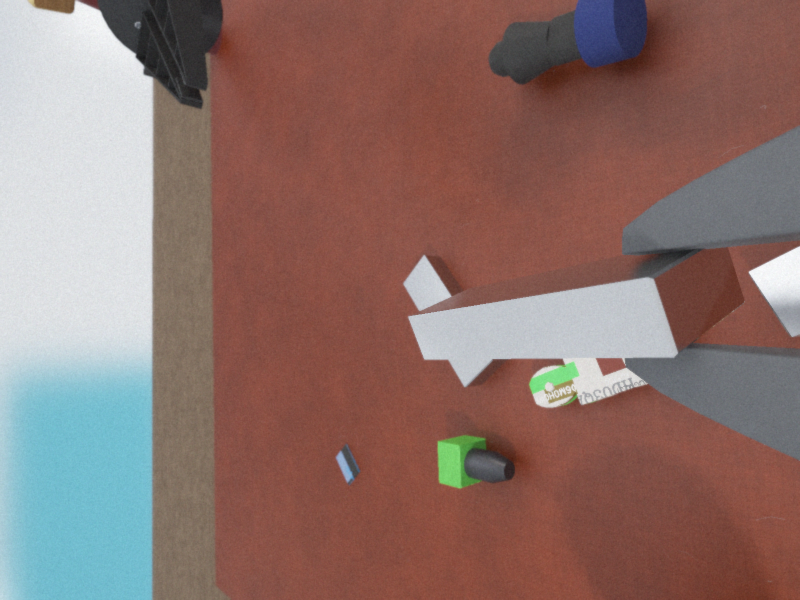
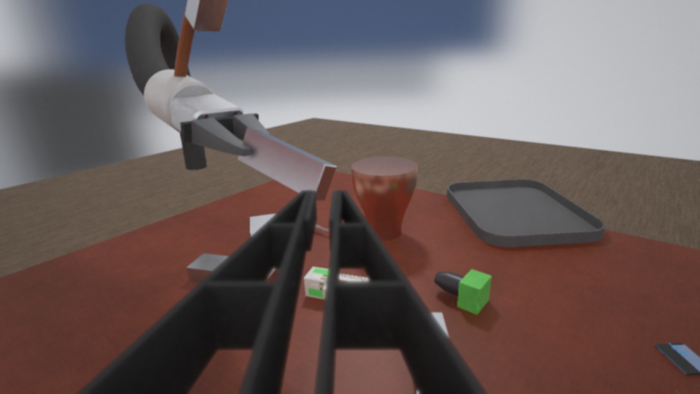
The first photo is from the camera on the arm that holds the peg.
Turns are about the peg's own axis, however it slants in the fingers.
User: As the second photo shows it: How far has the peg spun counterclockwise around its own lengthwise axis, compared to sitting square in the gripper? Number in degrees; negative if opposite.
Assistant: -20

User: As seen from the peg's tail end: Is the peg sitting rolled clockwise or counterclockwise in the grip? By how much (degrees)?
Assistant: Counterclockwise, 20°

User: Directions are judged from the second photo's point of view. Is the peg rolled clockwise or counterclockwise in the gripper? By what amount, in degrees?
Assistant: Clockwise, 20°

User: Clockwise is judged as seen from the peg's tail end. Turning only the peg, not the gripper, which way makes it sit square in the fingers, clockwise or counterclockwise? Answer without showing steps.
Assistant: Clockwise
